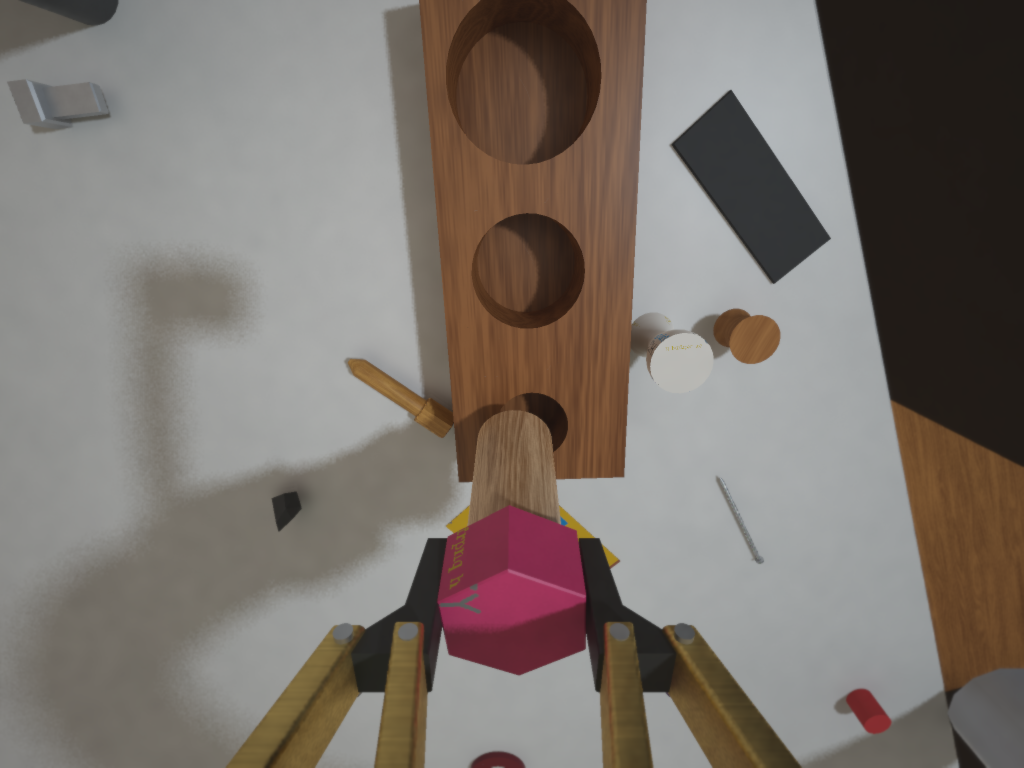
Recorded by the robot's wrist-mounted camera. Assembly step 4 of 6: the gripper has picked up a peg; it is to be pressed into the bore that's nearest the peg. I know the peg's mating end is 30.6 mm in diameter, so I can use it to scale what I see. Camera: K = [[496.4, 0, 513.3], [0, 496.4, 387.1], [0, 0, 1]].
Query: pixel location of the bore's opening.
x=531, y=426

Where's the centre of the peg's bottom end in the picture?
x=514, y=441

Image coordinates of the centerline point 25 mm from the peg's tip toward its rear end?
x=514, y=481

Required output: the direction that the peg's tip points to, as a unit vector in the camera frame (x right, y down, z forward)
[0.00, -0.49, 0.87]

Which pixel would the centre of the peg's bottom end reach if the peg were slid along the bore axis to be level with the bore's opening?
x=514, y=429

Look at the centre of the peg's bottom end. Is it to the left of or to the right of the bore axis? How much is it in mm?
left, 7.6 mm

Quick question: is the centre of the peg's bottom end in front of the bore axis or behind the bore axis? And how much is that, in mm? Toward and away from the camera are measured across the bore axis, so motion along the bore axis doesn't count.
behind, 0.9 mm

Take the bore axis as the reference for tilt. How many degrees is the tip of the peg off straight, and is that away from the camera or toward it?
9°, toward the camera
